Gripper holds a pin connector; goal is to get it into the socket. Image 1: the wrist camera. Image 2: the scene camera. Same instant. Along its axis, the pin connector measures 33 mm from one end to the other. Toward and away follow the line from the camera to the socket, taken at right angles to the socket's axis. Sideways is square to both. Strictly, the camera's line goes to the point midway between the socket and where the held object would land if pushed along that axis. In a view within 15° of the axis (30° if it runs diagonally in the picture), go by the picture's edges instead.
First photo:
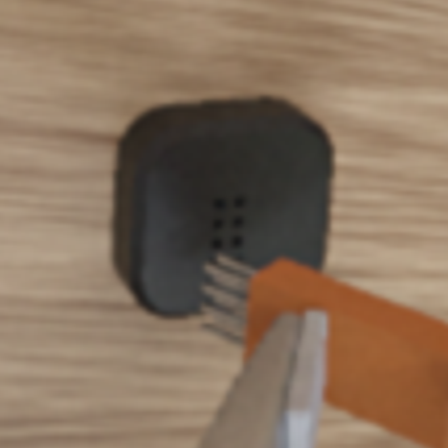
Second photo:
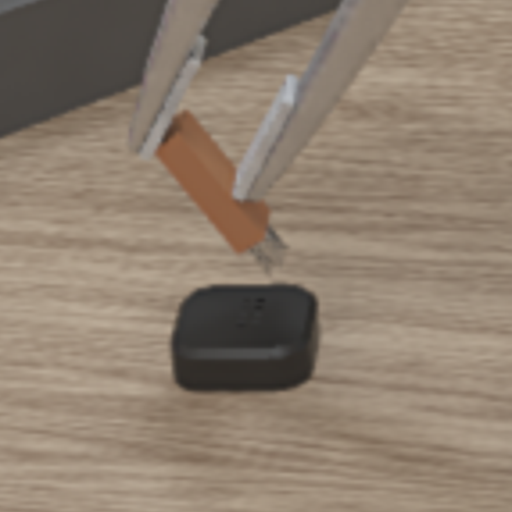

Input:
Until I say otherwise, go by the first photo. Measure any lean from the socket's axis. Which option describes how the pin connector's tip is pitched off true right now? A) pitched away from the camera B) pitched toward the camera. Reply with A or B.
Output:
B
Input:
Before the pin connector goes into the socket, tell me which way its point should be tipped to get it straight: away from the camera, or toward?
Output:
Away
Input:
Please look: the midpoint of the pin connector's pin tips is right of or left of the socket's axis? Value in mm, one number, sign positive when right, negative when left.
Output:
-5.9
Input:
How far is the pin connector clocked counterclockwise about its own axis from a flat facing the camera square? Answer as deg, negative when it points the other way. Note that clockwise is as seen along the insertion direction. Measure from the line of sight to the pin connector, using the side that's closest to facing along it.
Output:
33
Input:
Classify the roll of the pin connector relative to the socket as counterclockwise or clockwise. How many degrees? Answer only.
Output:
counterclockwise, 1°
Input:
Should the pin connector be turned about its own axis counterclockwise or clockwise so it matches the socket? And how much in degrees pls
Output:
clockwise, 1°
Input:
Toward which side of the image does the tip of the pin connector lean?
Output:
Left
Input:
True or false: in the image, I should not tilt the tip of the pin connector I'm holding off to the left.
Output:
True
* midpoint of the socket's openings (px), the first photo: [228, 233]
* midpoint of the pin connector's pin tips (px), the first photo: [210, 291]
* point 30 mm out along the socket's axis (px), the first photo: [334, 347]
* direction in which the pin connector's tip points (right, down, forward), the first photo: [-0.83, -0.21, 0.51]
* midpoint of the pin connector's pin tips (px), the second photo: [278, 261]
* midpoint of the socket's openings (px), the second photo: [251, 311]
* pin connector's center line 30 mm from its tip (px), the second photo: [178, 139]
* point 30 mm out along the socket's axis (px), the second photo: [237, 168]
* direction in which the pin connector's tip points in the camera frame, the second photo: [0.58, 0.77, 0.26]
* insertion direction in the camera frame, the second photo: [0.05, 0.91, 0.40]
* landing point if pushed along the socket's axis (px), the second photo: [282, 302]
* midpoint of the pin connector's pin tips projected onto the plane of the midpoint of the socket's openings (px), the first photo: [184, 260]
